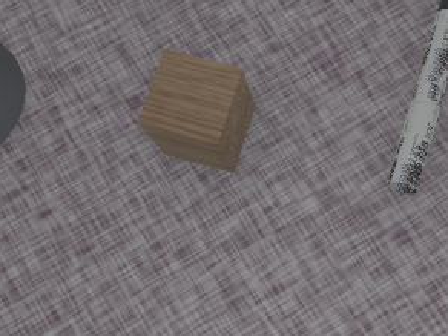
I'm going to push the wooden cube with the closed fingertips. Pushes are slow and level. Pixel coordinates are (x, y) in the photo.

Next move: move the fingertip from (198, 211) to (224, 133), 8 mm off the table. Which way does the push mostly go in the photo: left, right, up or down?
up

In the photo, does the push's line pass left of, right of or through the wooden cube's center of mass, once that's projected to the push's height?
Right of it

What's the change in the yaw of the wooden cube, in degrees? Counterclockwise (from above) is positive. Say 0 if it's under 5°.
28
